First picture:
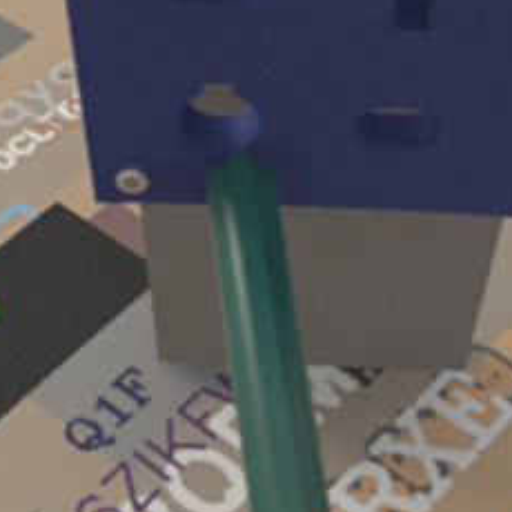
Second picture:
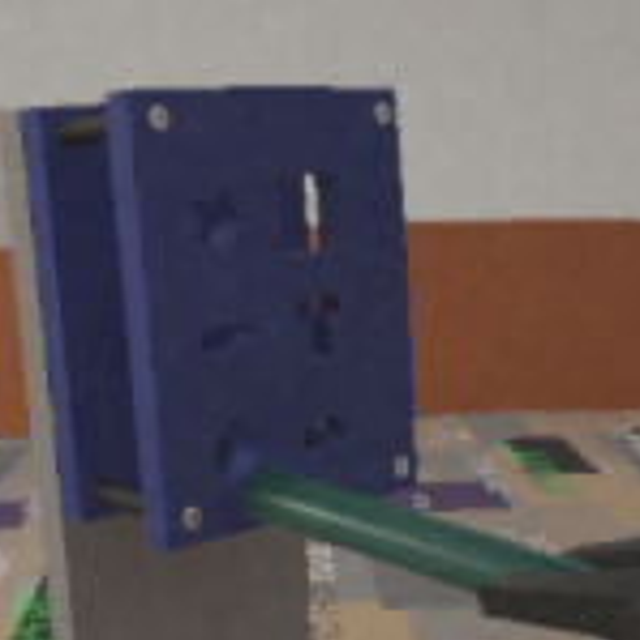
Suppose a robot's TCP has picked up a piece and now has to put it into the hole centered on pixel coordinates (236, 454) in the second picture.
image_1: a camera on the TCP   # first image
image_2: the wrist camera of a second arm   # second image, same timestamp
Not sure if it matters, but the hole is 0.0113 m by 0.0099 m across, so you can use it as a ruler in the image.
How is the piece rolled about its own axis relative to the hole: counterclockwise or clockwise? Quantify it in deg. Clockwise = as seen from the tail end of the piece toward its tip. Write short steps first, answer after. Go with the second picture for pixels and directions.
Across its tip, its midline runs from x=256, y=469 to x=257, y=521
Matched to the hole, that would run from x=257, y=469 to x=256, y=521
So it's rolled about 2° counterclockwise
So: counterclockwise, 2 deg

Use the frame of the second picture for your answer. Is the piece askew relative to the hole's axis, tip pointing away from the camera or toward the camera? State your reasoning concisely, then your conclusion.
Tip at x=256, y=495
50 mm back along its center line: x=489, y=570
If it were straight, that would be at x=460, y=550
The difference has a component of 37.9 px away from the camera
At about 4.04 px/mm, that's 37.9 / 4.04 = 9.4 mm
Its tail end leans asin(9.4 / 50) = 11° that way, so its tip points toward the camera
So: toward

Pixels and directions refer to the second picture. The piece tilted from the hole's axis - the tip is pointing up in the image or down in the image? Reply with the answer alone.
up

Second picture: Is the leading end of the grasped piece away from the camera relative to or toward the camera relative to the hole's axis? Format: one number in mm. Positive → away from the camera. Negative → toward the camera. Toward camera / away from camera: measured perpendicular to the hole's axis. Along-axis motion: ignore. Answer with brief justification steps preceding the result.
The second picture: tip at x=256, y=495, hole at x=236, y=454
The first picture: tip at x=240, y=179, hole at x=218, y=123
Let g be the gap along the axis, d the offset away from the second picture's camera, and s the offset downward in the second picture
s ≈ 6.4 mm
In the second picture it looks 5.1 mm out along the axis: 0.63 g + 0.78 d - 0.02 s = 5.1
In the first picture it looks 3.2 mm across the axis (right is positive): 0.96 d - 0.28 s = 3.2
Solving: g = 1.9 mm, d = 5.2 mm
So: 5.2

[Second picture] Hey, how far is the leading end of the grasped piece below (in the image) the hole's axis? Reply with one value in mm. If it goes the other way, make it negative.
6.4

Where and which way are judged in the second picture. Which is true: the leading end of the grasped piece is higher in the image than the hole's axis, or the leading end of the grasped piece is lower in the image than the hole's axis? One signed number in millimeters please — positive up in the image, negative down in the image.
-6.4
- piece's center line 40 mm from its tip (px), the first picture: x=283, y=469
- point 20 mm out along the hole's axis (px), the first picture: x=208, y=246
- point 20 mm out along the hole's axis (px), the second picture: x=309, y=470
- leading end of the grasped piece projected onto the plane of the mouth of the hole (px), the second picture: x=250, y=493
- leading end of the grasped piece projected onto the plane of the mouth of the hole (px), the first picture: x=240, y=169
